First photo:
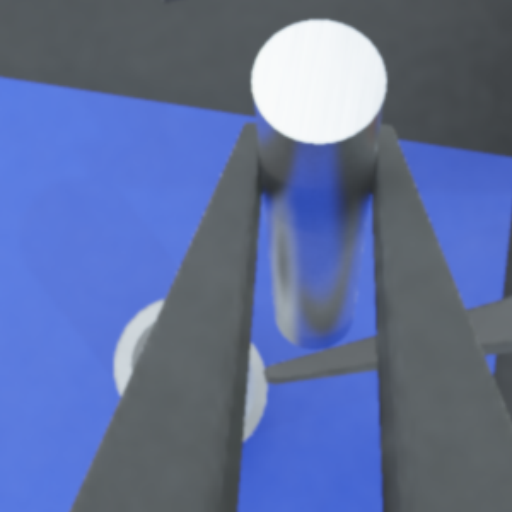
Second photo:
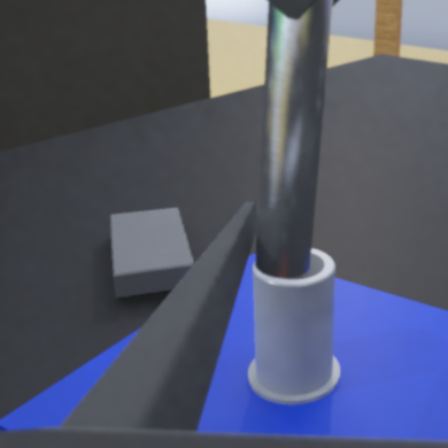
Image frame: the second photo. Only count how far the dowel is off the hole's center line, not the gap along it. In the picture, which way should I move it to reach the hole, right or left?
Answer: right
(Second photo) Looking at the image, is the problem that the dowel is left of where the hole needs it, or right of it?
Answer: It's left of it.
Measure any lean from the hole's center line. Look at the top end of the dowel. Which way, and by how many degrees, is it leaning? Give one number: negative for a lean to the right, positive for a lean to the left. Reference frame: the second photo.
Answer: -3.8°
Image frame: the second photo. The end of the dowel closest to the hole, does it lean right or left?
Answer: It leans left.
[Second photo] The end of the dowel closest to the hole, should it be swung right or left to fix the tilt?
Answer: It should be swung right.
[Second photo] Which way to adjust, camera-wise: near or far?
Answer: Far.
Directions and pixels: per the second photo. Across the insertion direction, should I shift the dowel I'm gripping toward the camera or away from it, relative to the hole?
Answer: I should shift it away from the camera.
